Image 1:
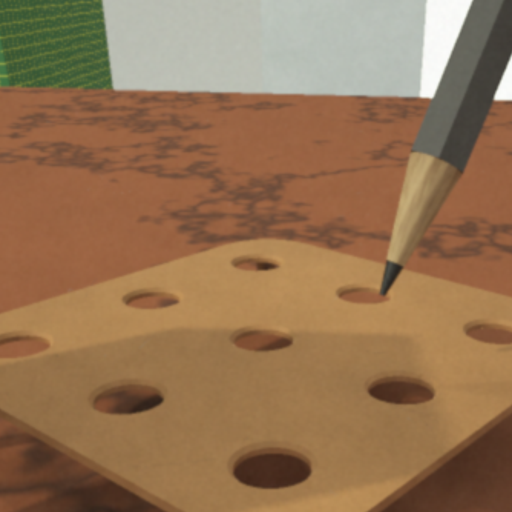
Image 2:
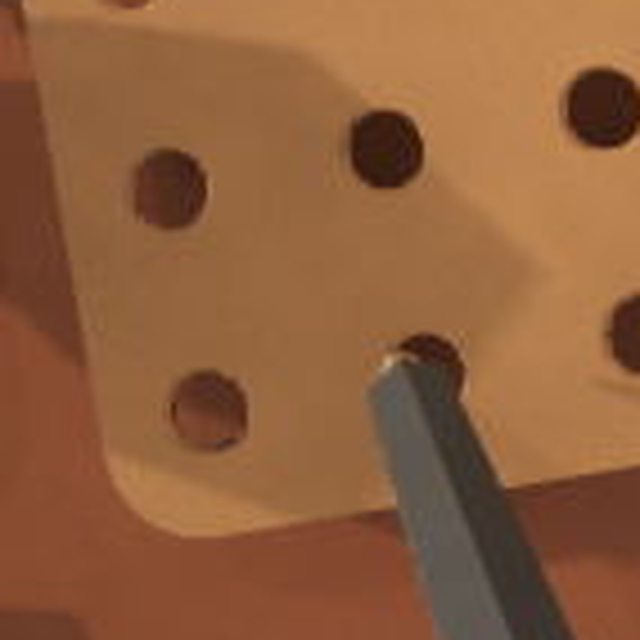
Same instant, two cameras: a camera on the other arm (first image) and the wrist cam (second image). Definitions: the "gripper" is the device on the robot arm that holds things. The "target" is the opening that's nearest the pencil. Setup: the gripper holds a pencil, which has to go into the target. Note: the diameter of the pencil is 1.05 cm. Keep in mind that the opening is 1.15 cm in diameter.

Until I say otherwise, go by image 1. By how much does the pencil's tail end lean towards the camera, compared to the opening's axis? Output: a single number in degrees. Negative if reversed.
-23
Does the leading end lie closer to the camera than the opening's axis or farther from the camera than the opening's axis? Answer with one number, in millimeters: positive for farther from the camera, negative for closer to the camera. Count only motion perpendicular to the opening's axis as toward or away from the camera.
6.4
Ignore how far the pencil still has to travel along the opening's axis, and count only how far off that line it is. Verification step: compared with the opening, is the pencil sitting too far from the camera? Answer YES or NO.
YES
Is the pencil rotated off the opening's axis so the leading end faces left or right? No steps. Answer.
Left
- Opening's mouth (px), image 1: (401, 386)
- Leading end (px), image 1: (382, 295)
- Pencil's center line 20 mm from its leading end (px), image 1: (430, 178)
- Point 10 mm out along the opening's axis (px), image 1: (405, 331)
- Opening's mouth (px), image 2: (424, 376)
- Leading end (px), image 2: (392, 352)
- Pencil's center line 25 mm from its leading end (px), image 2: (412, 404)
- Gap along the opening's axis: 13.6 mm
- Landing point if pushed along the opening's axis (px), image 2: (434, 323)
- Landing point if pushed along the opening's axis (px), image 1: (378, 369)
